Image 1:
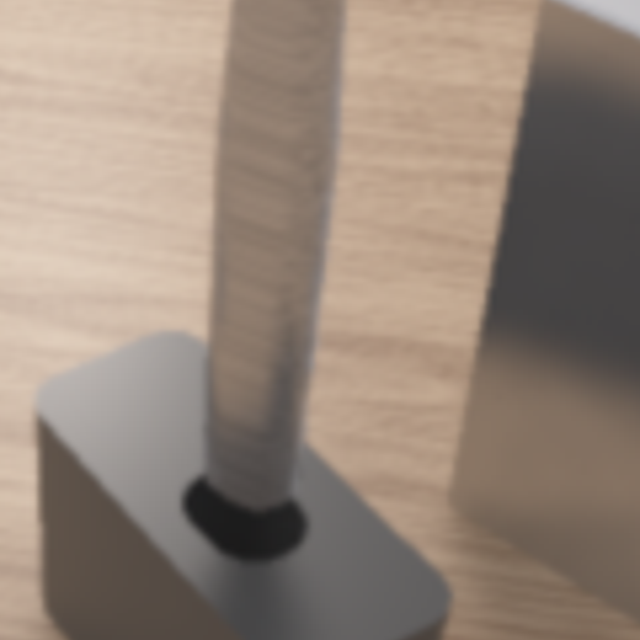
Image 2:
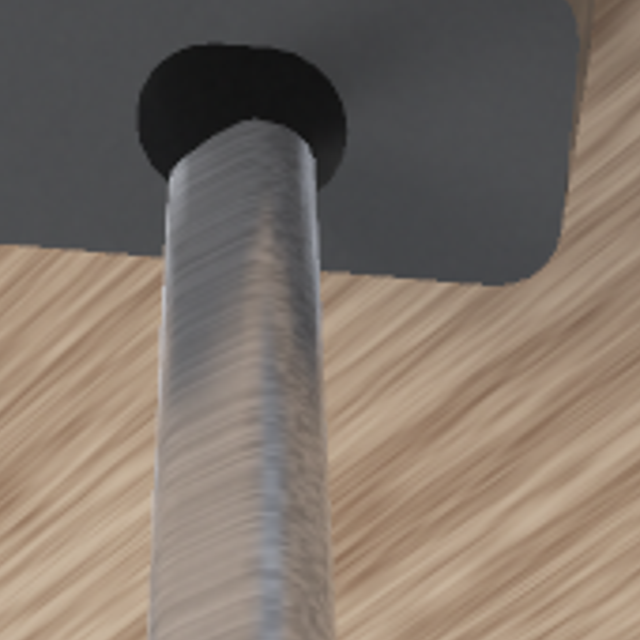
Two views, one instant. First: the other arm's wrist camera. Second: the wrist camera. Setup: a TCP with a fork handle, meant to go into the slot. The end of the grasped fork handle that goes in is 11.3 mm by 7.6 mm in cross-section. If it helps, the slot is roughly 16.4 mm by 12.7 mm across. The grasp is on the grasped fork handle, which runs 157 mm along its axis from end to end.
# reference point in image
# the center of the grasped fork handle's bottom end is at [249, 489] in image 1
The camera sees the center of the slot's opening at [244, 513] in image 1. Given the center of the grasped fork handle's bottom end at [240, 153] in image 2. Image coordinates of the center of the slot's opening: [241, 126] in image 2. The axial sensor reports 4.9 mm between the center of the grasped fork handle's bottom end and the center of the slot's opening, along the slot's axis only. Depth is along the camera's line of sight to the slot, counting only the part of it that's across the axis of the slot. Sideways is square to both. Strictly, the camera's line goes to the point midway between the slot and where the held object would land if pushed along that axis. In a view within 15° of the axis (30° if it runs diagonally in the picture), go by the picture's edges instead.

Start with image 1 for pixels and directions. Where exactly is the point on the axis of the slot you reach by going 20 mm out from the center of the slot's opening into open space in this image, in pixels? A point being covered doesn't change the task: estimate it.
[254, 387]

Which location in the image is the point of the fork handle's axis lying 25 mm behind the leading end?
[259, 364]

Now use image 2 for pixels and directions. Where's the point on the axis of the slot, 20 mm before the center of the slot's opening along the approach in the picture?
[190, 228]

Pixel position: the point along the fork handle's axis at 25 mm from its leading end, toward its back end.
[240, 340]

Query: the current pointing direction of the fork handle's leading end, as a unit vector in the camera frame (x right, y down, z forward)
[0.00, -0.67, 0.74]

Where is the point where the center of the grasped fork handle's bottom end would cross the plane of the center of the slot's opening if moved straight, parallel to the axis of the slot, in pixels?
[252, 130]

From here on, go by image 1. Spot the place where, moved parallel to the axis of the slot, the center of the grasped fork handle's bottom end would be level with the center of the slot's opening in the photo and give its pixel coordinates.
[247, 518]

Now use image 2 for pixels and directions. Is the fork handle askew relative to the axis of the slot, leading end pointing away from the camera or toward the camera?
Toward

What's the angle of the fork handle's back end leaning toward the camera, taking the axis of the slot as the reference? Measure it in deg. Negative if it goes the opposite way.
-3

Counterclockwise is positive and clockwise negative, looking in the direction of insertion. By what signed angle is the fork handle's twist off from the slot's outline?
+30°

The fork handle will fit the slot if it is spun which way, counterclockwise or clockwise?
clockwise

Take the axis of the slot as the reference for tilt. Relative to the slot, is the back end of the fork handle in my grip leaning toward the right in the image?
Yes

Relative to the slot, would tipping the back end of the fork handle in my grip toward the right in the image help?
No
